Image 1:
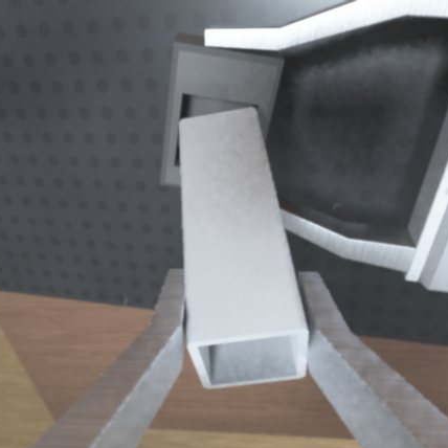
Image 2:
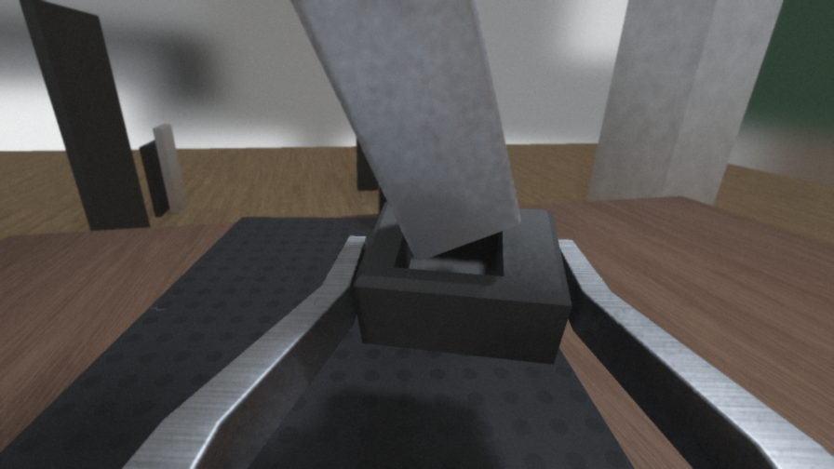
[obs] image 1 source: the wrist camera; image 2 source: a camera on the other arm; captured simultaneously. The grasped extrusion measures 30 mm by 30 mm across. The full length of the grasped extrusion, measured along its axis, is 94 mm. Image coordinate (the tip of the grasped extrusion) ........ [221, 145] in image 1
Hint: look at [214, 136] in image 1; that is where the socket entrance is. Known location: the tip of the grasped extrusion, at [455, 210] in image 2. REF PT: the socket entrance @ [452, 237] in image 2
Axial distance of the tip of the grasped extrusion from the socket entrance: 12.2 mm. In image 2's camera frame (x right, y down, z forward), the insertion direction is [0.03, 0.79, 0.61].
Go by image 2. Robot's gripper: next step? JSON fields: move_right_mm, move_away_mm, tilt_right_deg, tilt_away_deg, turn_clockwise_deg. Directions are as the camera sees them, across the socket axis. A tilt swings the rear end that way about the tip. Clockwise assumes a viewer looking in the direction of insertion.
{"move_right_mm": -0.8, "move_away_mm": 2.7, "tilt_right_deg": 16, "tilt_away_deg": 5, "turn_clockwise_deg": 18}
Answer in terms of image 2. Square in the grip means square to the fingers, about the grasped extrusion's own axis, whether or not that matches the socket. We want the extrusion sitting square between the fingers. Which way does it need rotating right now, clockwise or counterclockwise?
It needs rotating clockwise, by 9°.
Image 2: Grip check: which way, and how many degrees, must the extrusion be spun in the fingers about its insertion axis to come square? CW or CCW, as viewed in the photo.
CW 9°
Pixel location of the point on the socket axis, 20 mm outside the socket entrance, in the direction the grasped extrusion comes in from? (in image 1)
[215, 153]
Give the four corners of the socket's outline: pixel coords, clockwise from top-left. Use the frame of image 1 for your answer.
[182, 93], [258, 104], [243, 175], [173, 166]
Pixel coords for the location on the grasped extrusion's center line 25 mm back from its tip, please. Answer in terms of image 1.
[227, 187]
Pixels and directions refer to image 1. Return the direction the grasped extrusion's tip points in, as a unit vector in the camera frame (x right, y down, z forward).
[-0.06, -0.78, 0.62]
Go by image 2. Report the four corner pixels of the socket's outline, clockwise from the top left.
[411, 207], [501, 212], [503, 276], [393, 267]
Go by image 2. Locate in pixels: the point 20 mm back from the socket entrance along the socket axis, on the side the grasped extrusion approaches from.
[453, 182]
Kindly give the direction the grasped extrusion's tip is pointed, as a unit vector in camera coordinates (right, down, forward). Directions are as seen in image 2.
[0.32, 0.71, 0.63]
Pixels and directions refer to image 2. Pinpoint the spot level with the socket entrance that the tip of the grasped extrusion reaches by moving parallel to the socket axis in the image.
[454, 243]
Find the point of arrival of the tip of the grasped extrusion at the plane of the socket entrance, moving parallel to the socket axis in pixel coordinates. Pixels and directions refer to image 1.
[220, 135]
